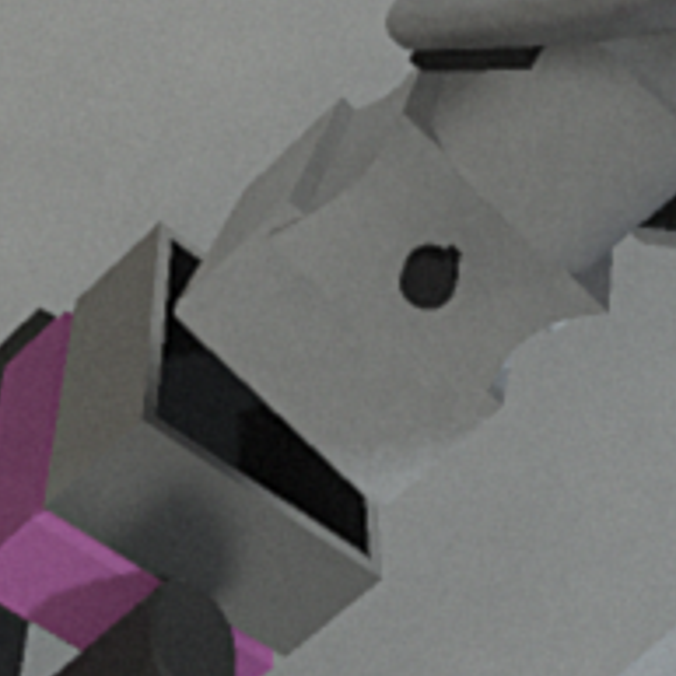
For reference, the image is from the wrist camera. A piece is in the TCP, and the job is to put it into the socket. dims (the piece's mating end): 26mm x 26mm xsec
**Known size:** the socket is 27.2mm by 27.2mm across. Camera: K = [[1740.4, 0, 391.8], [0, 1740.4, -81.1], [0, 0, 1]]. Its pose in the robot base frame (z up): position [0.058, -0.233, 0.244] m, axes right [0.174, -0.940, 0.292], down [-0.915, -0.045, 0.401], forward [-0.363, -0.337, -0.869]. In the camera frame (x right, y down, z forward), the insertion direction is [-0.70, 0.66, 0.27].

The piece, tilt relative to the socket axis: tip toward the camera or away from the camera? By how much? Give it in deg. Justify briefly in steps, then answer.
Tip at (302, 343)
30 mm back along its center line: (523, 144)
If it were straight, that would be at (526, 146)
The difference has a component of 0.7 px toward the camera
At about 3.34 px/mm, that's 0.7 / 3.34 = 0.2 mm
Its tail end leans asin(0.2 / 30) = 0° that way
Answer: 0°

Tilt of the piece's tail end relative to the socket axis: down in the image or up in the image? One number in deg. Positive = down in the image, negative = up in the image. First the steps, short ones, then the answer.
Tip at (302, 343)
30 mm back along its center line: (523, 144)
If it were straight, that would be at (526, 146)
The difference has a component of 3.9 px up in the image
At about 11.09 px/mm, that's 3.9 / 11.09 = 0.4 mm
Its tail end leans asin(0.4 / 30) = 1° that way, so its tip points down in the image
Answer: -1

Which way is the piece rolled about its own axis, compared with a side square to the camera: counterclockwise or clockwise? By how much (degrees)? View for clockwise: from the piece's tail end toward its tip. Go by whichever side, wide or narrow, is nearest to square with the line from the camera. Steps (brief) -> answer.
Across its tip, its midline runs from (209, 255) to (394, 431)
Square to the camera, that would run from (218, 245) to (387, 443)
So it's rolled about 13° counterclockwise
Answer: counterclockwise, 13°

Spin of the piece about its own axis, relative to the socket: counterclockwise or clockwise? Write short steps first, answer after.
Across its tip, its midline runs from (209, 255) to (394, 431)
Matched to the socket, that would run from (204, 275) to (395, 407)
So it's rolled about 17° clockwise
Answer: clockwise

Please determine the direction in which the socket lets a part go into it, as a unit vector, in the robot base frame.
[-0.83, 0.53, -0.17]

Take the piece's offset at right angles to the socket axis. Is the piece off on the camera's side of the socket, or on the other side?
the camera's side

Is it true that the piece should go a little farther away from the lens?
Yes

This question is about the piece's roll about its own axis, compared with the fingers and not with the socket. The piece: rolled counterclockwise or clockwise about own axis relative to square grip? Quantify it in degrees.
clockwise, 17°

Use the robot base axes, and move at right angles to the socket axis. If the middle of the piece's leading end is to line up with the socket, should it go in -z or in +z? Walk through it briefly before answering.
Move down in the image ≈ 1.2 mm, along [-0.51, -0.60, 0.62]
Move away from the camera ≈ 6.6 mm, along [-0.22, -0.60, -0.77]
z: 1.2 × 0.62 + 6.6 × -0.77 = -4.3 mm
Answer: -z

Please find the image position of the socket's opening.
(266, 391)

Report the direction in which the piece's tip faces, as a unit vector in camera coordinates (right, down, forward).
[-0.69, 0.67, 0.28]

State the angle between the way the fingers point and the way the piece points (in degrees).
51°

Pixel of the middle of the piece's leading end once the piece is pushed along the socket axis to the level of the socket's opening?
(233, 404)

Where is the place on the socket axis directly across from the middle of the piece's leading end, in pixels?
(333, 332)

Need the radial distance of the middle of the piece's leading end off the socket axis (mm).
6.7 mm
